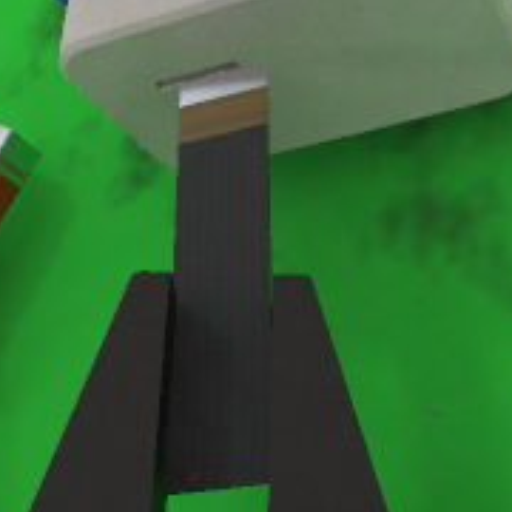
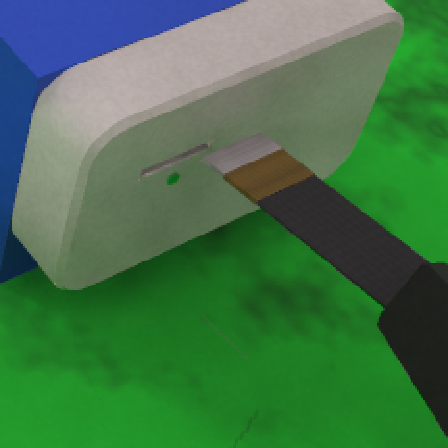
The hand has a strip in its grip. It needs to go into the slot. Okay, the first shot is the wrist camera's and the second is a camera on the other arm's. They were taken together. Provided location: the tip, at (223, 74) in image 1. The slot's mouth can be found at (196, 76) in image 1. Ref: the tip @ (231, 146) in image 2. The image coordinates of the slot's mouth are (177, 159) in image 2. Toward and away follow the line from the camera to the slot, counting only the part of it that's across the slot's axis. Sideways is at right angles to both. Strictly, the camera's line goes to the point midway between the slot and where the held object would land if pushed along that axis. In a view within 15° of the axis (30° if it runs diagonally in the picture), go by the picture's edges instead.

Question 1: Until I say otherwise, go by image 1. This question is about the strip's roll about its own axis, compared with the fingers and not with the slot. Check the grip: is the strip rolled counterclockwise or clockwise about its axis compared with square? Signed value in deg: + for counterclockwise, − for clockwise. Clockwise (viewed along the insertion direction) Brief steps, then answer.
Across its tip, its midline runs from (182, 84) to (266, 63)
Square in the fingers, that would run from (178, 74) to (268, 73)
So it's rolled about 20° counterclockwise
So: 20
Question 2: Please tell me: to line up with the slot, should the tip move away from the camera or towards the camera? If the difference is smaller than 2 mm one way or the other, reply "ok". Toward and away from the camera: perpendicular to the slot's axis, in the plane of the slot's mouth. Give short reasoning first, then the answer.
Image 1: tip at (223, 74), slot at (196, 76)
Image 2: tip at (231, 146), slot at (177, 159)
Let g be the gap along the axis, d the offset away from image 1's camera, and s the offset to the right in image 1
s ≈ 3.5 mm
In image 1 it looks -0.5 mm out along the axis: 0.82 g + 0.57 d - 0.01 s = -0.5
In image 2 it looks 6.6 mm across the axis (right is positive): -0.93 d + 0.37 s = 6.6
Solving: g = 3.4 mm, d = -5.7 mm
So: Away
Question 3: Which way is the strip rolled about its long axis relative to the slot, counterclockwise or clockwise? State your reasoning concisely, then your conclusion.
Across its tip, its midline runs from (182, 84) to (266, 63)
Matched to the slot, that would run from (184, 87) to (264, 60)
So it's rolled about 6° clockwise
So: Clockwise
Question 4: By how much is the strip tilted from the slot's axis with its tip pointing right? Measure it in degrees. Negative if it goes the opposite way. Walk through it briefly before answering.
Tip at (223, 74)
50 mm back along its center line: (219, 446)
If it were straight, that would be at (204, 462)
The difference has a component of 13.3 px right
At about 9.79 px/mm, that's 13.3 / 9.79 = 1.4 mm
Its rear end leans asin(1.4 / 50) = 2° that way, so its tip points left
So: -2
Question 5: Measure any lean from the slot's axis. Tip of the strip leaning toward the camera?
No
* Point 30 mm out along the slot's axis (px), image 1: (182, 282)
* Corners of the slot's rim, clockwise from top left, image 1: (155, 84), (234, 62), (239, 67), (160, 89)
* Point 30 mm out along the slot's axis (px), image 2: (327, 318)
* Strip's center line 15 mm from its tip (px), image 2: (314, 212)
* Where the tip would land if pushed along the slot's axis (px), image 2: (215, 130)
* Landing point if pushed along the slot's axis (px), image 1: (224, 52)
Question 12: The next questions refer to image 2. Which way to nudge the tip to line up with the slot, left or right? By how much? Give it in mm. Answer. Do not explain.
6.5 mm left
